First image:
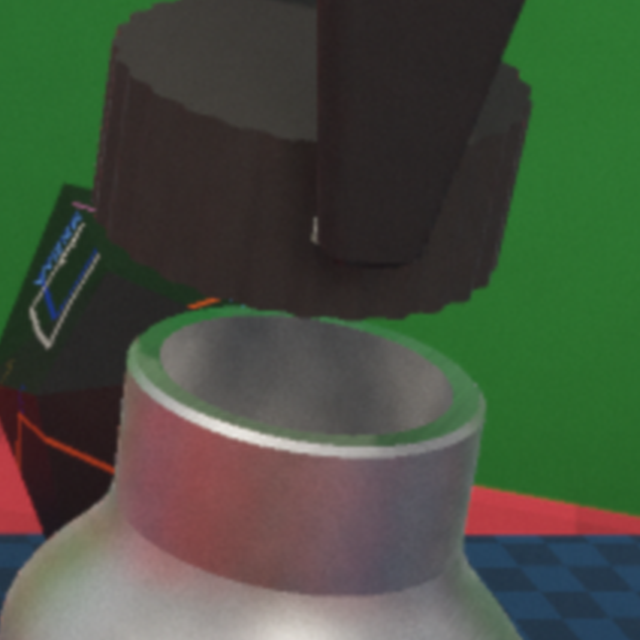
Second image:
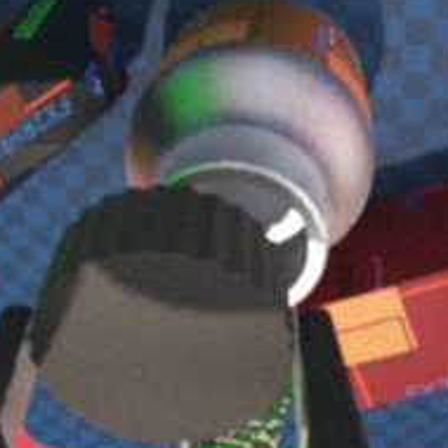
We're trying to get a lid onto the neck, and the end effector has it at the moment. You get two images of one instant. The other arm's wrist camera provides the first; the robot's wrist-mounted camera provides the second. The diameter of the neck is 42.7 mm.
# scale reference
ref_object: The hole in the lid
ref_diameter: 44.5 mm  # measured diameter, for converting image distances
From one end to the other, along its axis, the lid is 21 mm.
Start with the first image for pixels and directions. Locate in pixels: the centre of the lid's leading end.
[291, 223]
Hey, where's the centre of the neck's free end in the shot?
[304, 371]
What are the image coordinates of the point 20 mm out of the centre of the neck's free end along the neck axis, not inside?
[326, 216]
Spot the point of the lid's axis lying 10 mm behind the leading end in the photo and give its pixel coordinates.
[303, 150]
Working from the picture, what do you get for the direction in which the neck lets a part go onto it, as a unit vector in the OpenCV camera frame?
[-0.06, 0.95, 0.31]
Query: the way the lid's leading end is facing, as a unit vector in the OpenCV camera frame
[-0.06, 0.91, 0.42]
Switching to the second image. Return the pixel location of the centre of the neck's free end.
[230, 248]
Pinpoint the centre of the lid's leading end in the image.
[168, 287]
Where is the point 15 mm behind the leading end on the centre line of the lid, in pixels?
[162, 336]
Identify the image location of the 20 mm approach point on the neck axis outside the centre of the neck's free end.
[219, 306]
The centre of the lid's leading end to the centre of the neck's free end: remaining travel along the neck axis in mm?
14.9 mm
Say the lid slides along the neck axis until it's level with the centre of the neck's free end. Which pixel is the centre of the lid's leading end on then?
[180, 246]
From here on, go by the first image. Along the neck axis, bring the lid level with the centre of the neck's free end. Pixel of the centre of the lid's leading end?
[276, 334]
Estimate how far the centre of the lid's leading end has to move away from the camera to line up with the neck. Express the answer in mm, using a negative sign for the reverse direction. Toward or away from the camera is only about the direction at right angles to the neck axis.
-10.6
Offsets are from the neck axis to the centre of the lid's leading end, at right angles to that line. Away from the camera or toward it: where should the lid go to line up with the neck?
Toward it
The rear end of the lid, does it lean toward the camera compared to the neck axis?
Yes
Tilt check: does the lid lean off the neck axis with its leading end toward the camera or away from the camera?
Away
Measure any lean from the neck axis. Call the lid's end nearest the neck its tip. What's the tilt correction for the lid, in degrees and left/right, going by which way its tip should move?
2° right
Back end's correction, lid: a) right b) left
b
